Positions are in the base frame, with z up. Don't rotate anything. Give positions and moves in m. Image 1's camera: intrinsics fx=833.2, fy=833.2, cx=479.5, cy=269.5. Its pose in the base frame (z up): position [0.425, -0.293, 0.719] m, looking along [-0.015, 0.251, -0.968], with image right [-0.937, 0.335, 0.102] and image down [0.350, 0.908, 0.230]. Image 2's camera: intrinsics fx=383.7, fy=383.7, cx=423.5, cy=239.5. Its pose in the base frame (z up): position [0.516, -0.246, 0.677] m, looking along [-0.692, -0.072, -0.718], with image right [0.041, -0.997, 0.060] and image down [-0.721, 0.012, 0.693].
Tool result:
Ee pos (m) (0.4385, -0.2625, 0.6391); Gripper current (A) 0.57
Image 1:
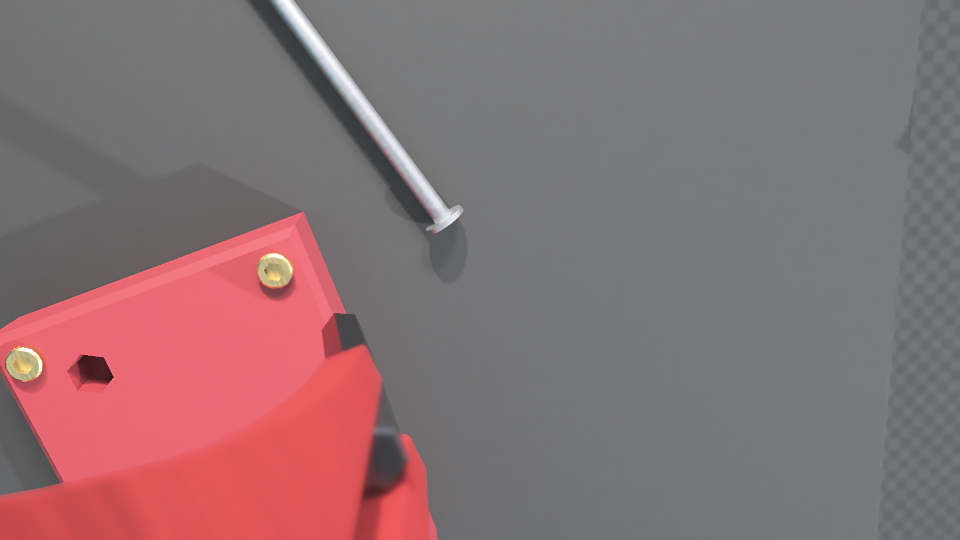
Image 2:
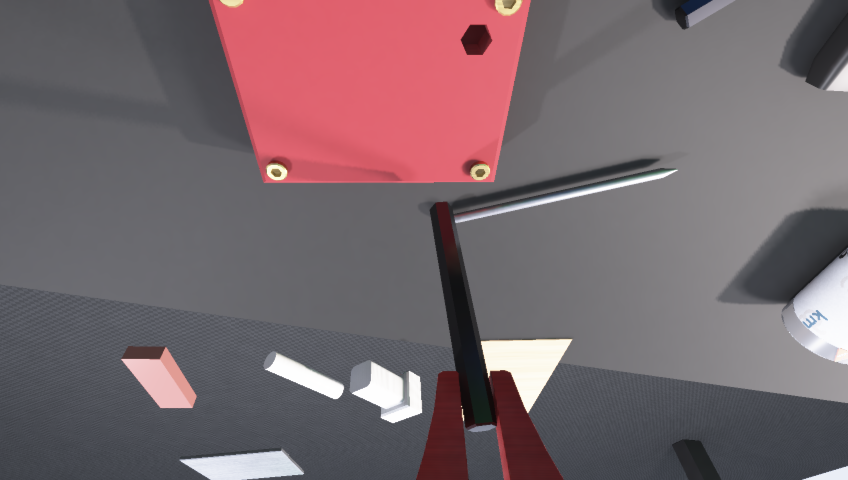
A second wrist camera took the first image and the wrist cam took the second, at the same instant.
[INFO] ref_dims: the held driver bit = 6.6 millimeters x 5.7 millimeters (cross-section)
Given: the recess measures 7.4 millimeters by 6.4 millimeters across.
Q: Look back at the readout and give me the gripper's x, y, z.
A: (0.4385, -0.2625, 0.6391)
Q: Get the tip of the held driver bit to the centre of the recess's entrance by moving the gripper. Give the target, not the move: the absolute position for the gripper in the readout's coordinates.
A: (0.4807, -0.2684, 0.6309)
